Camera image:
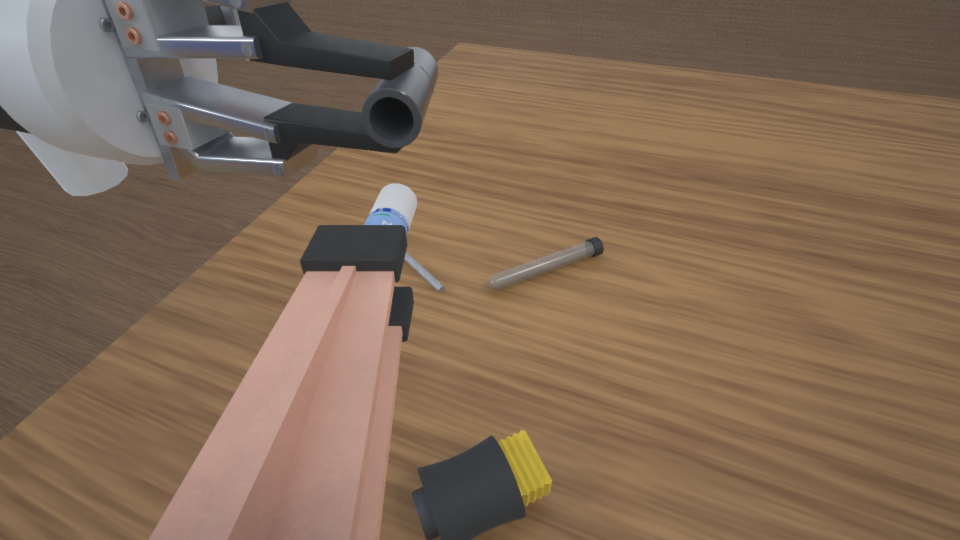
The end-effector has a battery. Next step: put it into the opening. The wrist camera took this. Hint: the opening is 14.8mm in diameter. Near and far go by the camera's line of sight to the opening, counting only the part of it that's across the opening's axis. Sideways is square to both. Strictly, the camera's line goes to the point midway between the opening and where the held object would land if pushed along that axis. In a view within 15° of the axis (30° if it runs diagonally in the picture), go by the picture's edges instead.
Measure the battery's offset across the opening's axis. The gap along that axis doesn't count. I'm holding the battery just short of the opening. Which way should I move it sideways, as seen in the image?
Left.
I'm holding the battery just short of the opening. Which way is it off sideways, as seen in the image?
Right.
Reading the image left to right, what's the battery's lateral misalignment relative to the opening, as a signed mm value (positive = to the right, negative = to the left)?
+12 mm
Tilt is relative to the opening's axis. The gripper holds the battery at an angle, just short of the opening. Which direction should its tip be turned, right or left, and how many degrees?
Left, 2.1 degrees
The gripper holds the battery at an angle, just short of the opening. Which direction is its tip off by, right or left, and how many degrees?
Right, 2.1 degrees
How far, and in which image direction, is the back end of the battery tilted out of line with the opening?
2.1° to the left
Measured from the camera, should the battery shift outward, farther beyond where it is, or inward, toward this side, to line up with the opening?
Inward
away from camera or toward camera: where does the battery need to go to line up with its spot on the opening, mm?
toward camera, 27 mm
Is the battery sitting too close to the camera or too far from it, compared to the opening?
Too far
